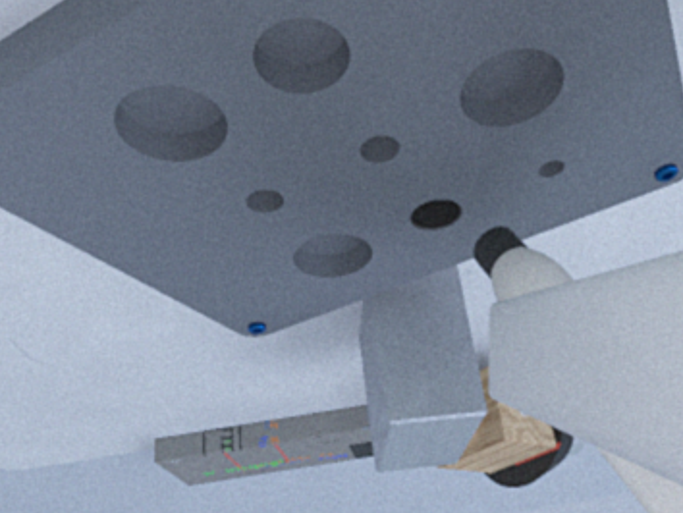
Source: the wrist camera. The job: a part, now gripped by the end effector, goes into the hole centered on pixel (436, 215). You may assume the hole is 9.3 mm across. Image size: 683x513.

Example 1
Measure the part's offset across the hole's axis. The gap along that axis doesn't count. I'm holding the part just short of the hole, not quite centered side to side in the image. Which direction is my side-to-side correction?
Leftward.
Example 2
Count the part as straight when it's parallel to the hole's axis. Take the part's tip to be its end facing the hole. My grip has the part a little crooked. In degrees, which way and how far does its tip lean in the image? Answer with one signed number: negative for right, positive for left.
20°
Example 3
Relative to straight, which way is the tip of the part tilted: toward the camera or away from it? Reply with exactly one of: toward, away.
away
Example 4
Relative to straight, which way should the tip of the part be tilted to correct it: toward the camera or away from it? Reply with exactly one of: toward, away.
toward
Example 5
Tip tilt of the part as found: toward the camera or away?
As found, the tip is tilted 16° away from the camera.
